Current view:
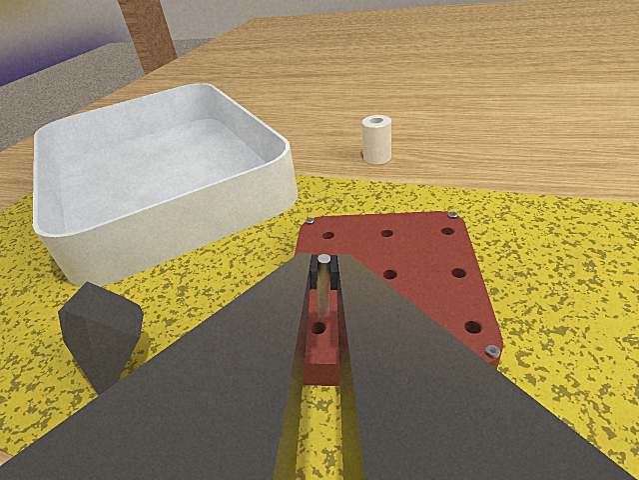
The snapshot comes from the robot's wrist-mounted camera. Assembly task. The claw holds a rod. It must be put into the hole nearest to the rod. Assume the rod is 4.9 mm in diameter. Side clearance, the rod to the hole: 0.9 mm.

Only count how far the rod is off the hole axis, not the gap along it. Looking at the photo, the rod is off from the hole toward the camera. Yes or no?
No
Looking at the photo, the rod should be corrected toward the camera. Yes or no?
Yes
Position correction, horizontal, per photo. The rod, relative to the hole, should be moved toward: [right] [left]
Left
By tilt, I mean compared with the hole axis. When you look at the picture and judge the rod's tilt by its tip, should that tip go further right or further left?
The tip should go further right.
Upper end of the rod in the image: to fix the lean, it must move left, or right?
left
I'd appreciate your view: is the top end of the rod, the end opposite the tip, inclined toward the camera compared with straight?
Yes
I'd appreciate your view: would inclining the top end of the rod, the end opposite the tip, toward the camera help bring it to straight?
No
